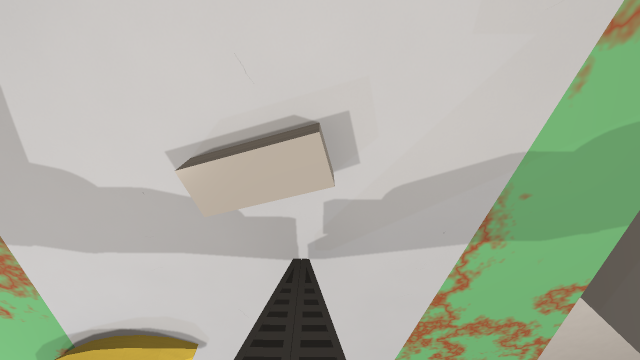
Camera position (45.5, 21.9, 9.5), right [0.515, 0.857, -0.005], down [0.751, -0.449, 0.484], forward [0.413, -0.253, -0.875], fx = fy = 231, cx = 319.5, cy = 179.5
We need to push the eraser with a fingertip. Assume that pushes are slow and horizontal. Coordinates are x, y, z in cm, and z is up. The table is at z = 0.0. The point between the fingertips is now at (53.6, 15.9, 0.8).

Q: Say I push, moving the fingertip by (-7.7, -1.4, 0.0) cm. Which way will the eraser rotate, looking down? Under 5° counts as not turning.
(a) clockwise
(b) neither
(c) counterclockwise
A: a
